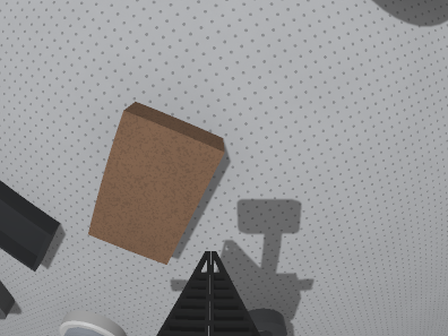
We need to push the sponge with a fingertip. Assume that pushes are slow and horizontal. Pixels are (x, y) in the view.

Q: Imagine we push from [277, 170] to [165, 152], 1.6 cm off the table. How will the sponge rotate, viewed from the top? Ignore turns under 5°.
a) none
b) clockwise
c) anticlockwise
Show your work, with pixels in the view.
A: In the view, it goes mostly left.
The center of mass is at [150, 188].
The push's line passes above the center of mass.
Pushing left, above the center of mass, turns it counterclockwise.
Answer: c
